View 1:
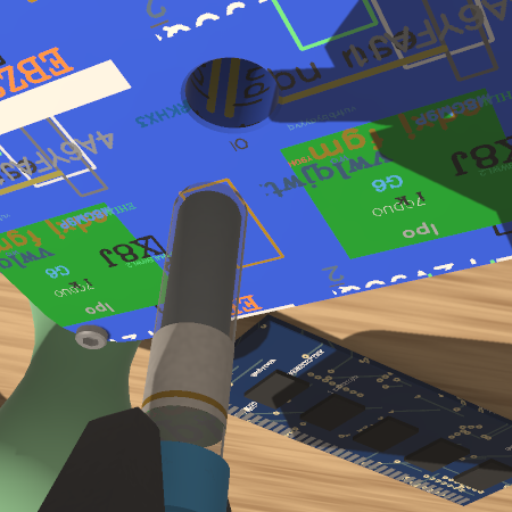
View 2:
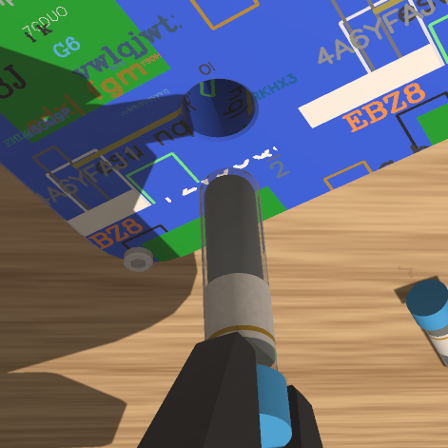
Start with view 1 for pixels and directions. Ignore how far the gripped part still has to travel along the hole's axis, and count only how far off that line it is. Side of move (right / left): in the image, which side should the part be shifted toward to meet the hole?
Right
